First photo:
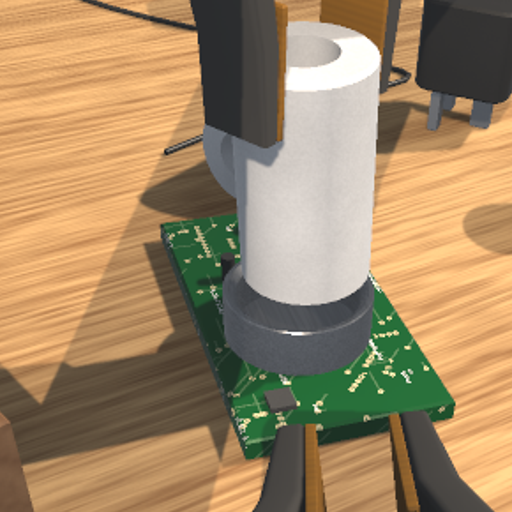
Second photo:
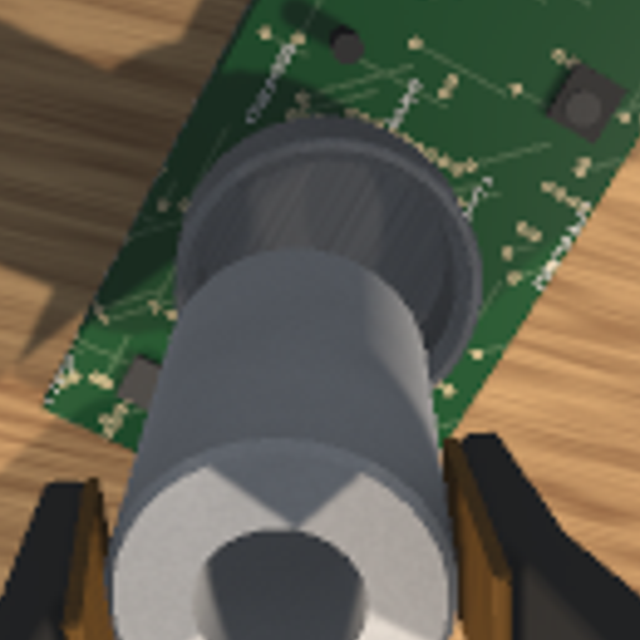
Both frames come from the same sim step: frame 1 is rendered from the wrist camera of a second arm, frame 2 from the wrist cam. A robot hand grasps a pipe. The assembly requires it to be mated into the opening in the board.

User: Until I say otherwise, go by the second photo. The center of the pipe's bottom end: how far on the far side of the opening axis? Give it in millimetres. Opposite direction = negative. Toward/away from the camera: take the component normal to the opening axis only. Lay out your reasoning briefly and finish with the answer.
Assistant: The second photo: tip at (296, 372), opening at (329, 290)
The first photo: tip at (305, 265), opening at (298, 287)
Let g be the gap along the axis, d the offset away from the second photo's camera, and s the offset to the right in the second photo
s ≈ -5.6 mm
In the second photo it looks 9.9 mm out along the axis: 0.33 g + 0.94 d + 0.04 s = 9.9
In the first photo it looks 5.7 mm out along the axis: 0.83 g - 0.34 d + 0.45 s = 5.7
Solving: g = 12.5 mm, d = 6.4 mm
=> 6.4

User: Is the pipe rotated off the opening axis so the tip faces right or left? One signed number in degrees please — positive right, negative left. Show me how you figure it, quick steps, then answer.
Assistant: Tip at (296, 372)
50 mm back along its center line: (282, 569)
If it were straight, that would be at (310, 568)
The difference has a component of 28.3 px left
At about 10.2 px/mm, that's 28.3 / 10.2 = 2.8 mm
Its rear end leans asin(2.8 / 50) = 3° that way, so its tip points right
=> 3

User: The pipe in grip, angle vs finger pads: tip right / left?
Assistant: Right
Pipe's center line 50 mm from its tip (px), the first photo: (303, 80)
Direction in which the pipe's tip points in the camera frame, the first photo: [-0.02, 0.69, 0.72]
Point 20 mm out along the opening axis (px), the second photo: (337, 343)
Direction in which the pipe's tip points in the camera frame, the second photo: [0.06, -0.46, 0.88]
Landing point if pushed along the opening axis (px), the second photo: (293, 337)
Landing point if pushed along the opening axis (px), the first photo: (304, 304)

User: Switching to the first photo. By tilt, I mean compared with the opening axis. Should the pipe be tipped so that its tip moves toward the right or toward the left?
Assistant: Its tip should move toward the left.

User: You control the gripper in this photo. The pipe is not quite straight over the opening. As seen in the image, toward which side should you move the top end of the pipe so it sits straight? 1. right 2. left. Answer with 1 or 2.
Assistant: 1

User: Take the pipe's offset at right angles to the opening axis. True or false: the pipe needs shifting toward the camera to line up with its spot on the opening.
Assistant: False

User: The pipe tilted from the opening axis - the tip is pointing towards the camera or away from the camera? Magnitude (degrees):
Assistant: Away, 2°
